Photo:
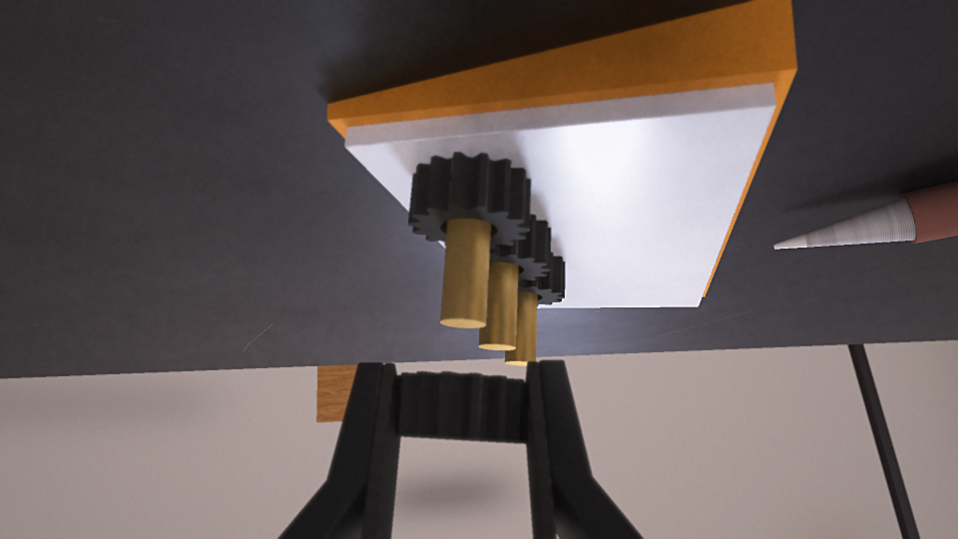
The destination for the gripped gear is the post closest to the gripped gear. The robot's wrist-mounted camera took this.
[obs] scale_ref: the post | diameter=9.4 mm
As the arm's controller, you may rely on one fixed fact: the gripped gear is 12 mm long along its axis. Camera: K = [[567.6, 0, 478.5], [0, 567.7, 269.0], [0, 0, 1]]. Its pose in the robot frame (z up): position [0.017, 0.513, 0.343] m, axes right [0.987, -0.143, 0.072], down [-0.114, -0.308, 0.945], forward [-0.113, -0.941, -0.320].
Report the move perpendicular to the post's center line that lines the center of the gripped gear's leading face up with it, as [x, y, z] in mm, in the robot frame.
[-0.9, 0.1, -0.1]

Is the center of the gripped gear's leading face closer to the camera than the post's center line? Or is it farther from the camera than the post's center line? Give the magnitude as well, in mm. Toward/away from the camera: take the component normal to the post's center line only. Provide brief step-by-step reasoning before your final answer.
Leading end at [463, 379], post at [462, 323]
Gap along the axis ≈ 11.1 mm
Pushed straight on, it lands at [467, 323]
Its miss has a component of 0.0 px closer to the camera
Scale that way ≈ 0.95 px/mm
Offset = 0.0 / 0.95 = 0.0 mm
Answer: 0.0 mm

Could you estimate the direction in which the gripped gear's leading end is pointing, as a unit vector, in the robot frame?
[0.13, 0.02, -0.99]

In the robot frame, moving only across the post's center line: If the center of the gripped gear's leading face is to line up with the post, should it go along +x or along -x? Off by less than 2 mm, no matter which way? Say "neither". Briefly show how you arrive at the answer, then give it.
Move right ≈ -0.9 mm, along [0.98, -0.18, 0.12]
Move farther from the camera ≈ 0.0 mm, along [-0.18, -0.98, -0.04]
x: -0.9 × 0.98 + 0.0 × -0.18 = -0.9 mm
Answer: neither
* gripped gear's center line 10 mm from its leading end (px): [460, 431]
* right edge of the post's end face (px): [485, 325]
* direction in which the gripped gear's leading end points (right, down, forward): [0.06, -0.96, 0.29]
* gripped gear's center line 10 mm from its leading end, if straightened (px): [460, 431]
